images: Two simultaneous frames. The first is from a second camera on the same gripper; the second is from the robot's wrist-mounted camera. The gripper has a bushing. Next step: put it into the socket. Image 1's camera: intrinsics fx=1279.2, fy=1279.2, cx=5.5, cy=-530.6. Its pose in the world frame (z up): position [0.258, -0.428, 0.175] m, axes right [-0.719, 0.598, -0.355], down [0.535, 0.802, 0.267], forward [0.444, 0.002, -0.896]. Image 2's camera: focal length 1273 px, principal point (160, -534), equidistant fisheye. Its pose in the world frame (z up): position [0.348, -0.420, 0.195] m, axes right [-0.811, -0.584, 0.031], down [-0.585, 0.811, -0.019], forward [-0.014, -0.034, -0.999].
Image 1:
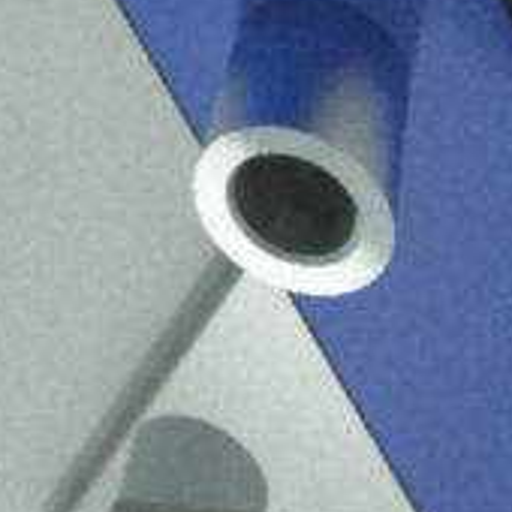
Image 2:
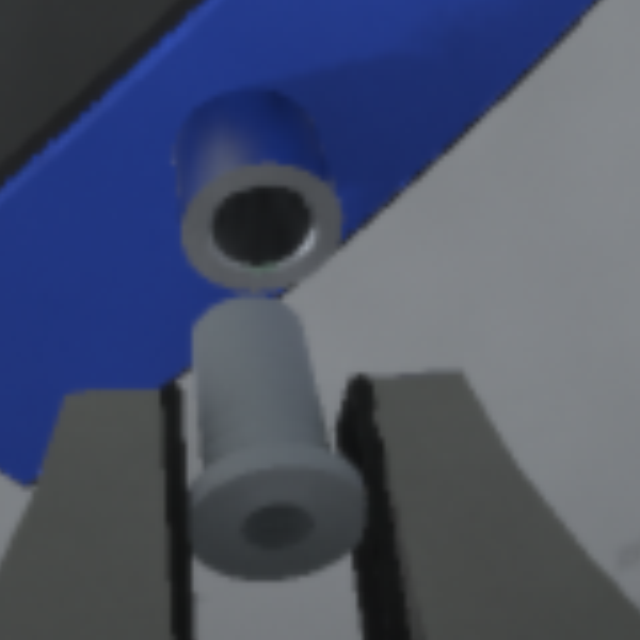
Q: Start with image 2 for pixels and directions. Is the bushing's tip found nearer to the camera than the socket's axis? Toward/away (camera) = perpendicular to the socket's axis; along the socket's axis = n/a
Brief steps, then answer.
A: Image 2: tip at (247, 338), socket at (262, 229)
Image 1: tip at (198, 471), socket at (292, 211)
Let g be the gap along the axis, d the offset away from image 2's camera, and s the offset to the right in image 2
s ≈ -2.4 mm
In image 2 it looks 7.3 mm out along the axis: 0.56 g + 0.83 d + 0.02 s = 7.3
In image 1 it looks 13.3 mm out along the axis: 0.72 g - 0.7 s = 13.3
Solving: g = 16.1 mm, d = -2.0 mm
Answer: yes

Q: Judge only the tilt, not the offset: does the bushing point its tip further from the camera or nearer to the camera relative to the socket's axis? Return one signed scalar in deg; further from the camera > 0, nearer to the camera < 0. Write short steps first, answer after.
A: If it were straight, the bushing would be seen about 39° from end-on
It's seen about 39° from end-on
Its back end leans 39 - 39 = 0°
Answer: 0

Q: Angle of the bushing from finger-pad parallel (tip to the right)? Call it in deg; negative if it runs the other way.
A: 0

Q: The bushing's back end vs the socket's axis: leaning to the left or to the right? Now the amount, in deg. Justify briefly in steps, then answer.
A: Tip at (247, 338)
10 mm back along its center line: (262, 433)
If it were straight, that would be at (262, 433)
The difference has a component of 0.2 px to the left
At about 17.12 px/mm, that's 0.2 / 17.12 = 0.0 mm
Its back end leans asin(0.0 / 10) = 0° that way
Answer: 0°
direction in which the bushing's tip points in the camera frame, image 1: [0.35, -0.27, 0.90]
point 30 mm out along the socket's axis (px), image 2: (315, 489)
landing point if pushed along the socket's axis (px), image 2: (227, 214)
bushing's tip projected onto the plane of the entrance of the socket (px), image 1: (254, 227)

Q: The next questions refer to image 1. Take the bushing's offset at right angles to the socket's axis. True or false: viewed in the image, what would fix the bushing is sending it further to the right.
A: True

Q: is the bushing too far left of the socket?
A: yes
